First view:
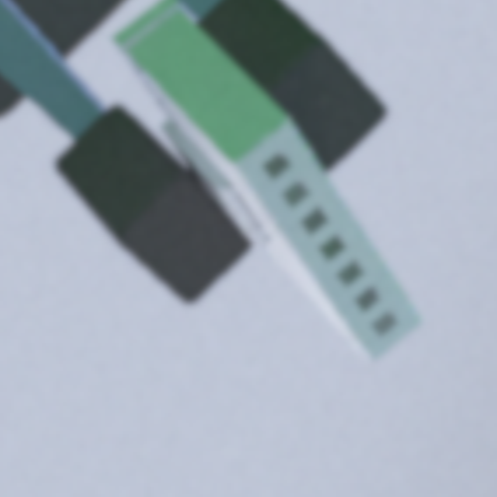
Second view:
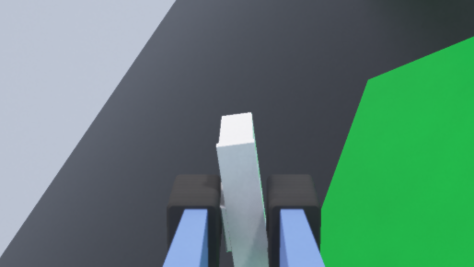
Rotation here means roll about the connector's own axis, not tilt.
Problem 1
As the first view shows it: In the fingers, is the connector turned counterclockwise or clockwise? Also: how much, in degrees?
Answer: 8° clockwise
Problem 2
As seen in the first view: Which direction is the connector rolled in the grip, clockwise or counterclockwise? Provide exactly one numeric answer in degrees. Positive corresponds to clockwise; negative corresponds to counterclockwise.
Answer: 8
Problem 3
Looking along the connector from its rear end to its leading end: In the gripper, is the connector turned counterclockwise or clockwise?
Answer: Counterclockwise
